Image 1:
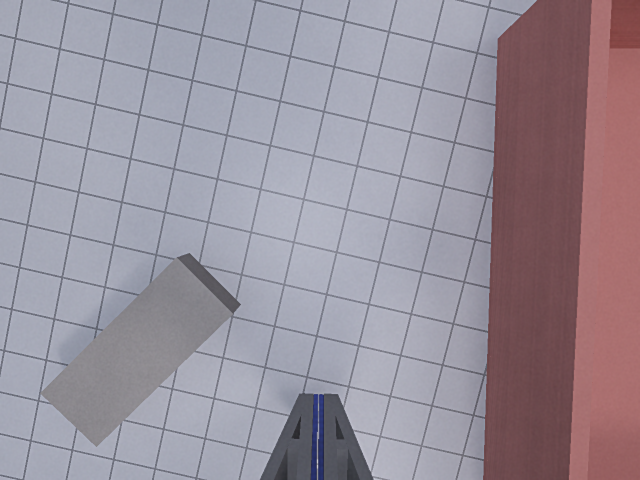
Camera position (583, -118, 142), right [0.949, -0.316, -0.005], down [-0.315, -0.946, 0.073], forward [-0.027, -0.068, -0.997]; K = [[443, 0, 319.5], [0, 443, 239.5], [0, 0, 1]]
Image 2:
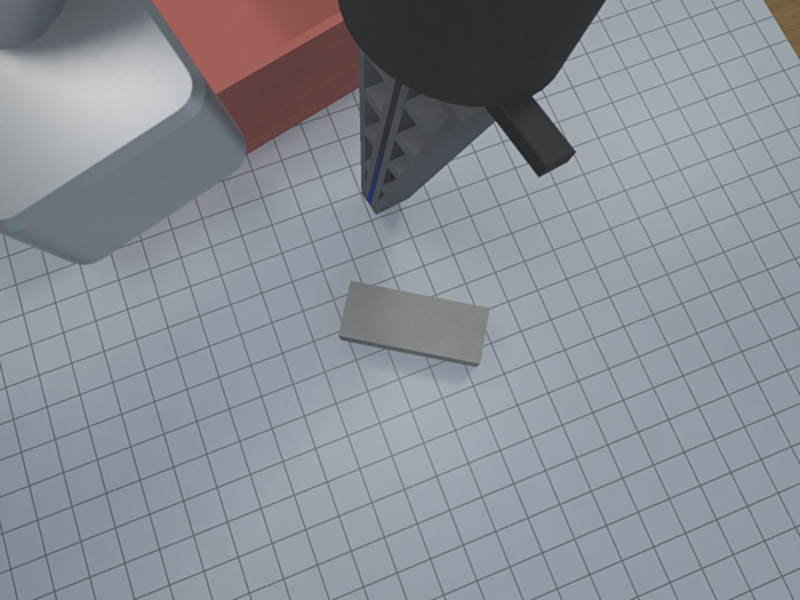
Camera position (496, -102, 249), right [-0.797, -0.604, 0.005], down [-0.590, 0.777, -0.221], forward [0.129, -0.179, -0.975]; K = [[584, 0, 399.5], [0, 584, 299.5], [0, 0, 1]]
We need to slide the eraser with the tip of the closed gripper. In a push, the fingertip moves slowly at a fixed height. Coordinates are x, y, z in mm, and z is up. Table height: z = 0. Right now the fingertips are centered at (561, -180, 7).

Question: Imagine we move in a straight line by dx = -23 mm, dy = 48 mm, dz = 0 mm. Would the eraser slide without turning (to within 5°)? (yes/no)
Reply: no

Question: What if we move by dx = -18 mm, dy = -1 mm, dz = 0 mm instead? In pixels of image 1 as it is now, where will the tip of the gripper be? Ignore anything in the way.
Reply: (265, 438)
